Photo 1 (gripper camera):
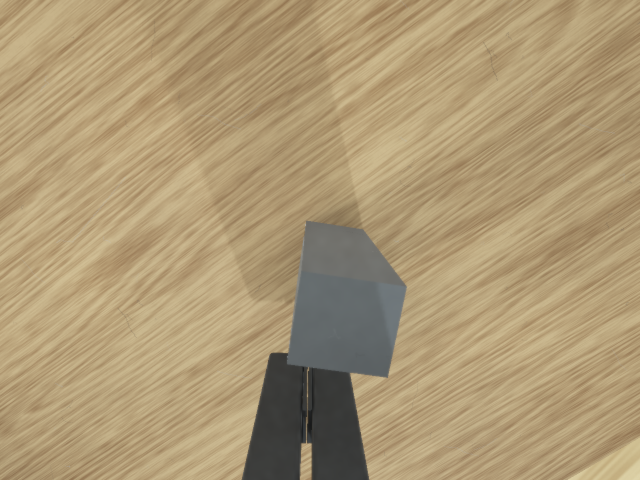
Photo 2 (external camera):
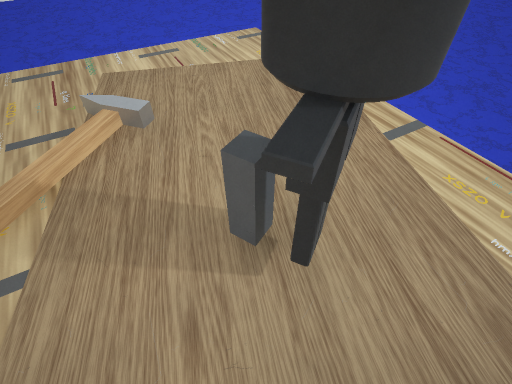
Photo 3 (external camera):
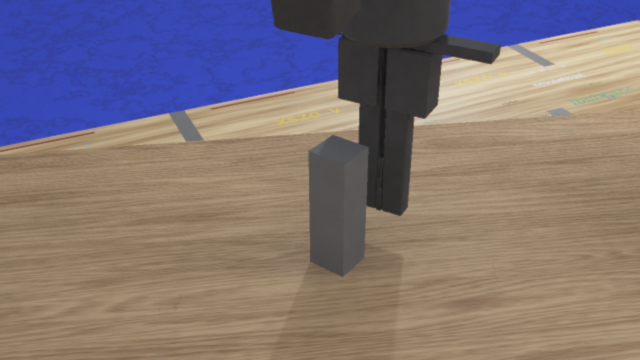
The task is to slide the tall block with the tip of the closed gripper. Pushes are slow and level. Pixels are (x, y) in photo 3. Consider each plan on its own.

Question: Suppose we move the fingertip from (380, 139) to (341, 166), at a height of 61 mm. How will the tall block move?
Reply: It starts to tip over.

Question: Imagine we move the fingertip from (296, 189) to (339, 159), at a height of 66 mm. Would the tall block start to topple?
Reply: Yes.

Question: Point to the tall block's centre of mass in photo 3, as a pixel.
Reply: (338, 207)
